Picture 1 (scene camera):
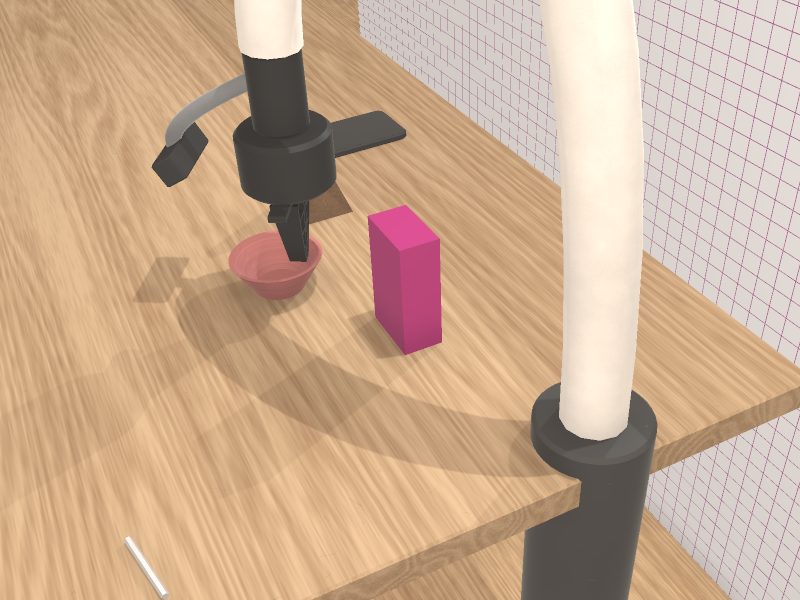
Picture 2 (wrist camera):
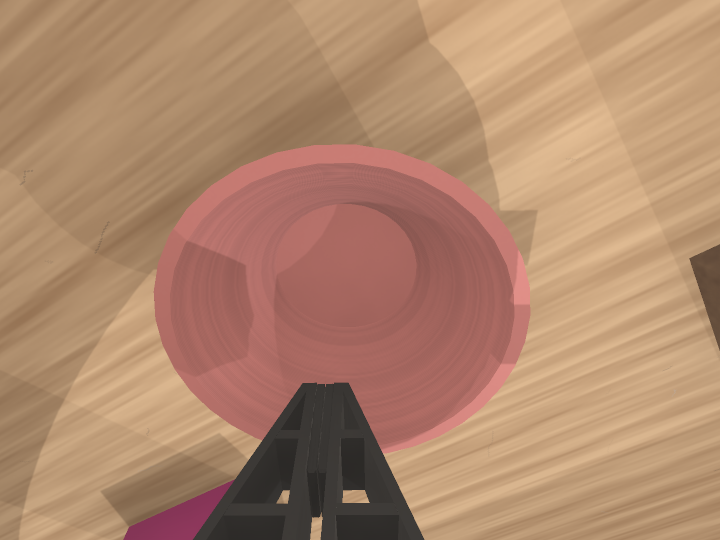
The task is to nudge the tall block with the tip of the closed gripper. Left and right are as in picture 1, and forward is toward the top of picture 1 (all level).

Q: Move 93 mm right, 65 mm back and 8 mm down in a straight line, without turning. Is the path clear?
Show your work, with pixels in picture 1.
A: Path of the gripper's tip: [299, 258] to [404, 305]
Height above the table: 33 mm to 25 mm
After 7 mm, a finger hits the bowl at [313, 263].
Answer: No.
